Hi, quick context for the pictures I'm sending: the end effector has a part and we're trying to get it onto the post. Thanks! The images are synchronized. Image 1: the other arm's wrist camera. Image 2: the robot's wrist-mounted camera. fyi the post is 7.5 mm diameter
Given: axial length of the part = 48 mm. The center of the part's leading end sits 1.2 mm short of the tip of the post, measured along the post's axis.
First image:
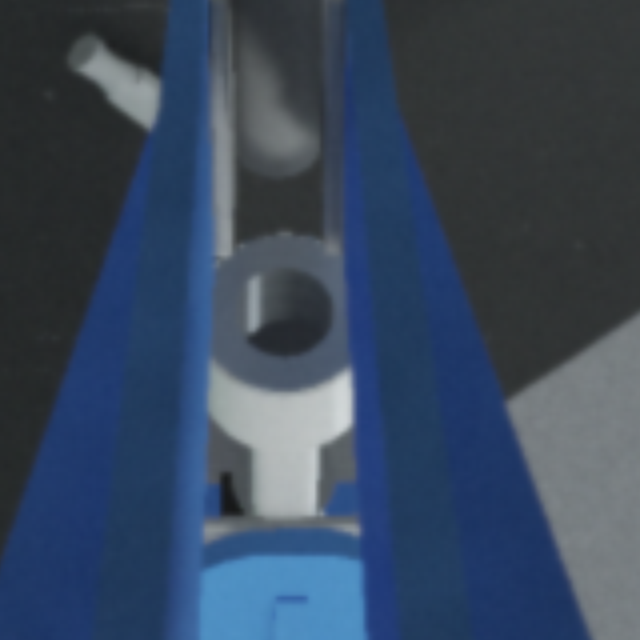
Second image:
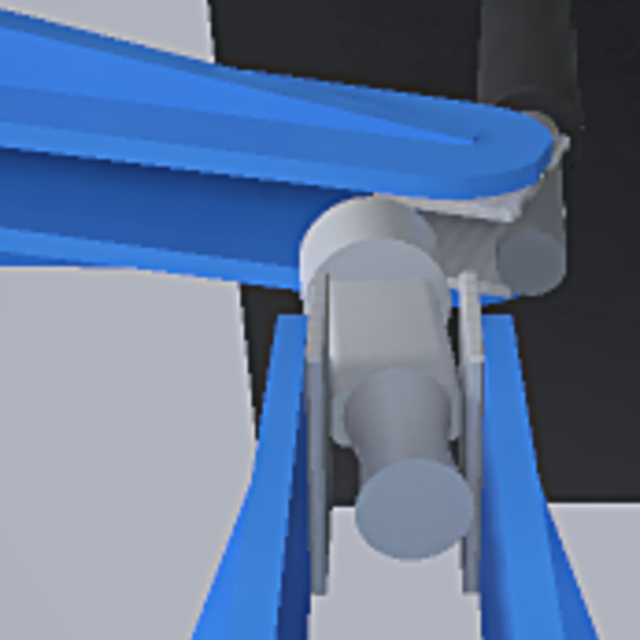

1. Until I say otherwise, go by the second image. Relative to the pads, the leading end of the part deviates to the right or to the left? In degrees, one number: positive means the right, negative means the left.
-5

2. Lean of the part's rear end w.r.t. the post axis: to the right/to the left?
right

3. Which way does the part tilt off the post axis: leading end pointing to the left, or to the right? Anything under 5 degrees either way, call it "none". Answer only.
left

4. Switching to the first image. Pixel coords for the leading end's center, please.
(284, 311)

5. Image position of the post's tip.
(277, 144)

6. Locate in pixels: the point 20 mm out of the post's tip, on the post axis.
(279, 284)

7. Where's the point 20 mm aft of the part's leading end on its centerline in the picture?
(284, 418)

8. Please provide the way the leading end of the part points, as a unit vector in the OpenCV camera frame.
[0.02, -0.64, -0.77]

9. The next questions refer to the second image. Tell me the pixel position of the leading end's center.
(369, 260)

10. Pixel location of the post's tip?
(531, 263)

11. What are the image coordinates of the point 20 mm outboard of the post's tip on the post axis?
(532, 351)

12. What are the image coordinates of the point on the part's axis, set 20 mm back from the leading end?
(385, 349)

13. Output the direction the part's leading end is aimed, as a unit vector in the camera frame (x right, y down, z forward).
[-0.11, -0.46, 0.88]

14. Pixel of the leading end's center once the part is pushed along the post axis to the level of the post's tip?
(370, 255)

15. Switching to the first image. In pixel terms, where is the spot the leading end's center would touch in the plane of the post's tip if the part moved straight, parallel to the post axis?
(284, 302)

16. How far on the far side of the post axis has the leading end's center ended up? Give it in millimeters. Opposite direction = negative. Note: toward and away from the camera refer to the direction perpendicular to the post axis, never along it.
-17.1
